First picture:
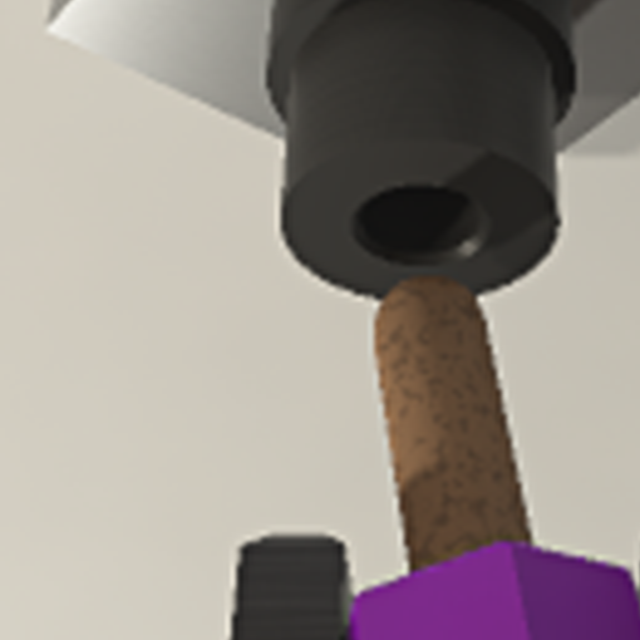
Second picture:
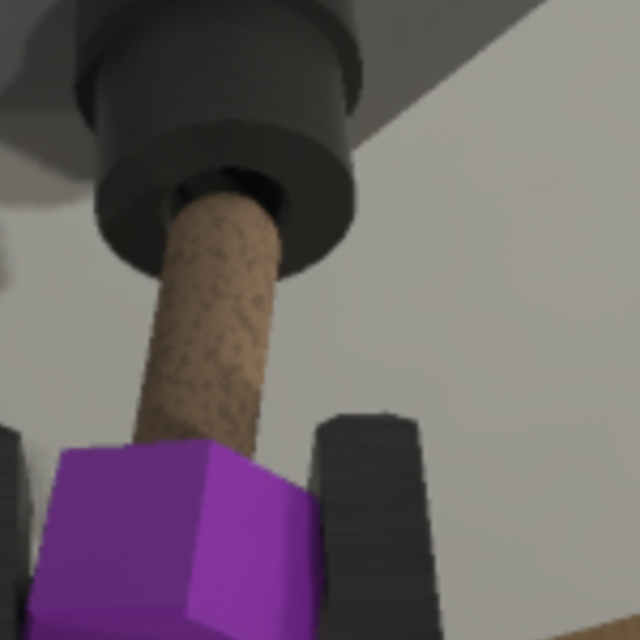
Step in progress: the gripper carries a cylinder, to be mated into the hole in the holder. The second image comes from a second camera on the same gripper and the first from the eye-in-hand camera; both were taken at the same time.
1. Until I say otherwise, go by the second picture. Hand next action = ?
Tilt the cylinder's tail end 9° to the right, pivoting on its leading end. Move the cylinder 3.9 mm further from the camera. Then guide it straight in.
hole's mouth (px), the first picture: (420, 226)
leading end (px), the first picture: (421, 287)
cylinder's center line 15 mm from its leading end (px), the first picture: (452, 456)
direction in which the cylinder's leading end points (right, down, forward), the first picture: [-0.18, -0.74, 0.65]
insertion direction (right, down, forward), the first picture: [-0.03, -0.77, 0.63]
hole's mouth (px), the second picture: (226, 210)
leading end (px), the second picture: (229, 206)
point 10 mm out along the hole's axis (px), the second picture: (231, 308)
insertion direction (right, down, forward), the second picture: [-0.02, -0.68, 0.73]
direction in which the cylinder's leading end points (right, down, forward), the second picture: [0.13, -0.70, 0.70]
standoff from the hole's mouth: 2.9 mm
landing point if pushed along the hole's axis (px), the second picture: (227, 178)
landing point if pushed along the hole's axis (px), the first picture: (421, 256)
